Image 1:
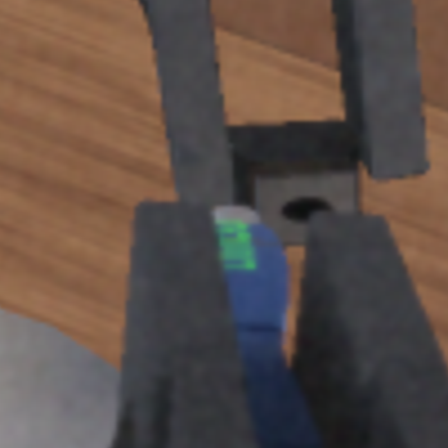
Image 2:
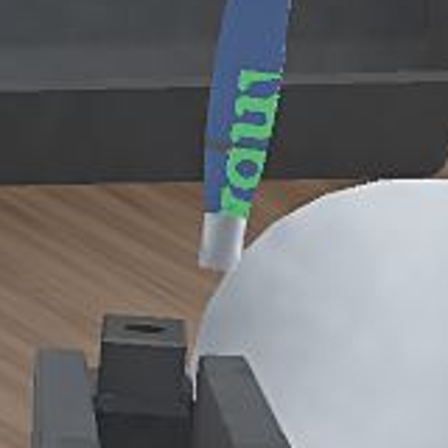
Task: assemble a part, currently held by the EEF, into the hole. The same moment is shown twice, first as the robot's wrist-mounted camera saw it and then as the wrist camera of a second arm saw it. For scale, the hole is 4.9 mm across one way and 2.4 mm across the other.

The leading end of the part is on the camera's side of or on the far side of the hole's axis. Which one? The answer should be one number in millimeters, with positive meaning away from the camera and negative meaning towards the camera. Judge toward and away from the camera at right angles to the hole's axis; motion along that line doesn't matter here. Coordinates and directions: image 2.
-1.2
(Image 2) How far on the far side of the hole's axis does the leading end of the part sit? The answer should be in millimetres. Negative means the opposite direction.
-1.2
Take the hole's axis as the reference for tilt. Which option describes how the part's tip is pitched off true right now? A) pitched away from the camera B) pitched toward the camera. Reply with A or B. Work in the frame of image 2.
B
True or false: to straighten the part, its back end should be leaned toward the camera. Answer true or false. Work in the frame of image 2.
true
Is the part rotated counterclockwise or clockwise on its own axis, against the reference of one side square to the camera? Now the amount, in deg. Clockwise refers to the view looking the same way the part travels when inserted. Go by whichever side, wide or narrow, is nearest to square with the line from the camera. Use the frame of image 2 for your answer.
Can't tell exactly from this view: somewhere between 12° clockwise and 20° counterclockwise. I'd look again from closer, or from another side.
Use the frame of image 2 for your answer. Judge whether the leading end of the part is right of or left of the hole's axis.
Right
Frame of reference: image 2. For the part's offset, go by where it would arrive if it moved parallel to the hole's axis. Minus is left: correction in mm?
-7.6 mm
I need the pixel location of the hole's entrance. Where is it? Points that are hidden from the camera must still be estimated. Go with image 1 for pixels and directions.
(306, 210)
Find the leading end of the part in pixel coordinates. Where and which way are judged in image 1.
(235, 216)
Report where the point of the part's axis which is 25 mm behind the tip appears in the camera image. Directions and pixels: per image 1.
(247, 303)
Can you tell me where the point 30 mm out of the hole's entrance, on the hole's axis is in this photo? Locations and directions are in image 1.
(346, 280)
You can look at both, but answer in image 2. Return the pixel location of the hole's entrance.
(144, 327)
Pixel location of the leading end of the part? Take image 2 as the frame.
(218, 267)
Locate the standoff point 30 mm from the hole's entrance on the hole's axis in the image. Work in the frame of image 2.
(167, 65)
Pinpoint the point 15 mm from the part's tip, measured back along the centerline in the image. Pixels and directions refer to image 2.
(238, 131)
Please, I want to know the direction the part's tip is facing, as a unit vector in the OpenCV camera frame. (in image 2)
[-0.09, 0.89, 0.44]
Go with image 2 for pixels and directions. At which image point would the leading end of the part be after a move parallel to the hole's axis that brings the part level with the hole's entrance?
(209, 338)
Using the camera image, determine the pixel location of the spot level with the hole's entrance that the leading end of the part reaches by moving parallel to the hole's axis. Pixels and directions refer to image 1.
(228, 198)
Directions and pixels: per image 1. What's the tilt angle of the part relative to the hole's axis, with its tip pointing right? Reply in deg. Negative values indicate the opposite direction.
2
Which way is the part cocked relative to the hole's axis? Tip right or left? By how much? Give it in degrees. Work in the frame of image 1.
2° right
